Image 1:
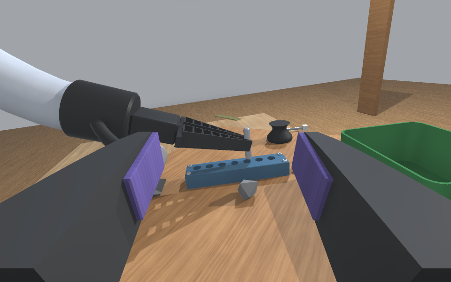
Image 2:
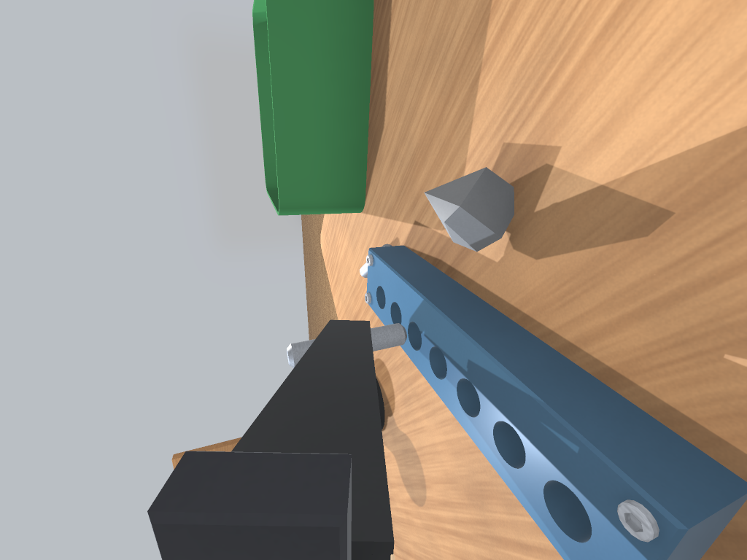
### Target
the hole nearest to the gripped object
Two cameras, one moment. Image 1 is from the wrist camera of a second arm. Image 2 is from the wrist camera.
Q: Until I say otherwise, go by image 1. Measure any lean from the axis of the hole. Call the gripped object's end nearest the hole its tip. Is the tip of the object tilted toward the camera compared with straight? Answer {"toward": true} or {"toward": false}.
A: {"toward": true}
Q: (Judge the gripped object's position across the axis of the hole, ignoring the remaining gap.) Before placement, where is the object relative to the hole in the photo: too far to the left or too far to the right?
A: It's too far to the right.
